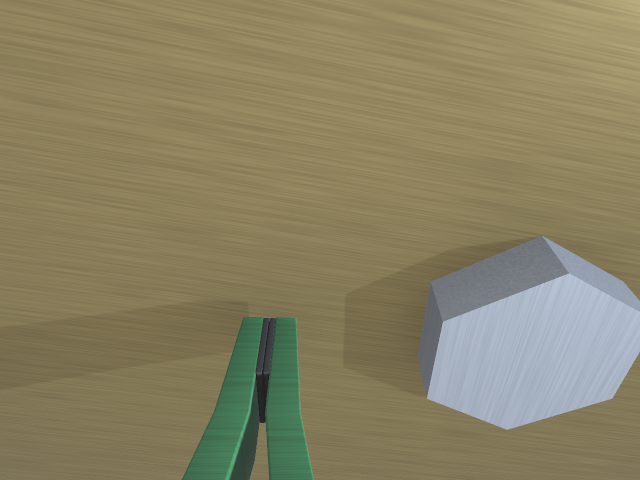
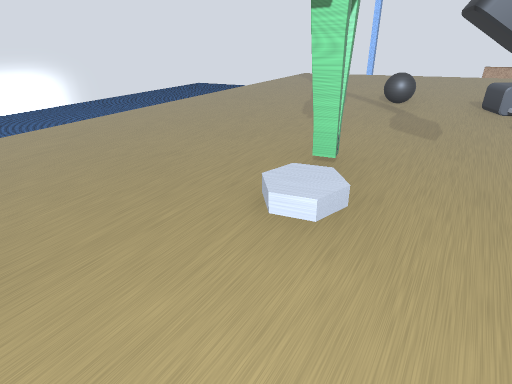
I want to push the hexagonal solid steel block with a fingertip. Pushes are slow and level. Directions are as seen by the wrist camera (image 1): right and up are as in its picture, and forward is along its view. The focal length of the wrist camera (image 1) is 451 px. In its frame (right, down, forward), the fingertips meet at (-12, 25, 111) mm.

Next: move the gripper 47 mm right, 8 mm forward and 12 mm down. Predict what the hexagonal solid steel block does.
It slides, and turns counterclockwise by about 10° (seen from above).

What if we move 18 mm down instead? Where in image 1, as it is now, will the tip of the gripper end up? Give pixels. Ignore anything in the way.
(271, 417)

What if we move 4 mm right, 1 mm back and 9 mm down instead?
(289, 382)
